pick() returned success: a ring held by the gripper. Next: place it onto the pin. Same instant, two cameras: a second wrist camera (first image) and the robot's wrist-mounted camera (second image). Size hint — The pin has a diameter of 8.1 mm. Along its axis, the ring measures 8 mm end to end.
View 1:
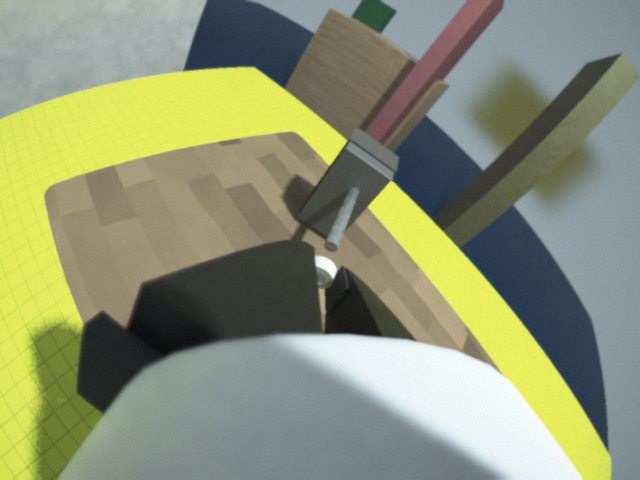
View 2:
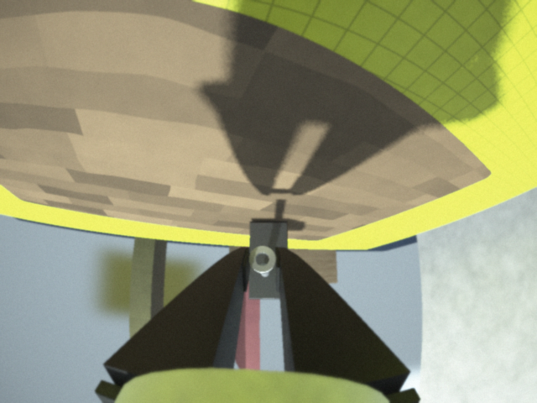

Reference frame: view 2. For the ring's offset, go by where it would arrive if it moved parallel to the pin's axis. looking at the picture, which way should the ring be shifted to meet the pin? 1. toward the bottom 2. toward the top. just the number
1

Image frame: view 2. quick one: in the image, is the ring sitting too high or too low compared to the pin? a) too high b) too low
a
